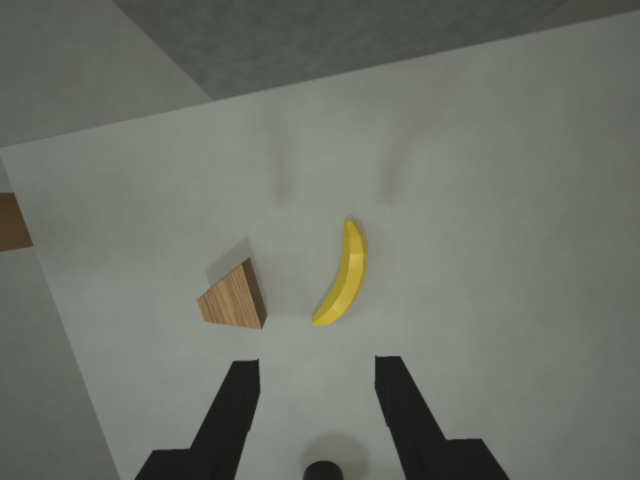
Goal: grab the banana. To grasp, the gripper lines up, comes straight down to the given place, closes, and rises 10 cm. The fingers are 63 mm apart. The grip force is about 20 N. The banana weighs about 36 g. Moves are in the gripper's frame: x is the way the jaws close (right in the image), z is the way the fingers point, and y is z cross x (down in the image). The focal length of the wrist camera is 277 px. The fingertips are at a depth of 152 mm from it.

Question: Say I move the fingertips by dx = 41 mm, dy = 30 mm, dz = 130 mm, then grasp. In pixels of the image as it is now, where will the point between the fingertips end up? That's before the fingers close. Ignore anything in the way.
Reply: (356, 320)

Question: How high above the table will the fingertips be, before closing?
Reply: 3 mm

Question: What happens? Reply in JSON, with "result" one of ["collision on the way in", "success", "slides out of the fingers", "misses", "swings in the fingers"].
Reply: {"result": "collision on the way in"}

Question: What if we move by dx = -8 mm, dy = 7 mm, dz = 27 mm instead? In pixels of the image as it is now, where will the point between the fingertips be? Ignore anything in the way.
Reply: (304, 358)

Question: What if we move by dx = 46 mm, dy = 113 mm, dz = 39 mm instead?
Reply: (381, 478)

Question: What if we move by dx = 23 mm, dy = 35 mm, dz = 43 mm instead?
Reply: (349, 380)

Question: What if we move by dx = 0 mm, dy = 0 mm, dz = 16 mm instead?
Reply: (317, 357)

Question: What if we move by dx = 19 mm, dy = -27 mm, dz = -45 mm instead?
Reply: (369, 380)

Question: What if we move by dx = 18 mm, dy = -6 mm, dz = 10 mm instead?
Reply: (348, 351)

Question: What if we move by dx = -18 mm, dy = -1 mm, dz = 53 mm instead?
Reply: (291, 328)
